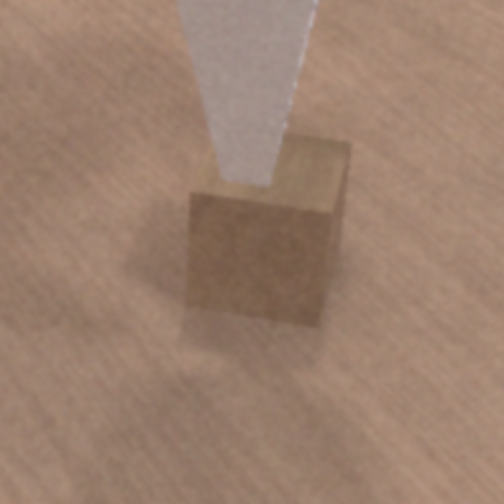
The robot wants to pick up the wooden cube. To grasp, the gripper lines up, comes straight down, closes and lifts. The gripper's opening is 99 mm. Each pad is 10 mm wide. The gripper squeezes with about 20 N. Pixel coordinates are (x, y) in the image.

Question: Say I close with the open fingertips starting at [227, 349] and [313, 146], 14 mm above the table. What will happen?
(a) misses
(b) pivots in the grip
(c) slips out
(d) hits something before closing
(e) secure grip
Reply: e
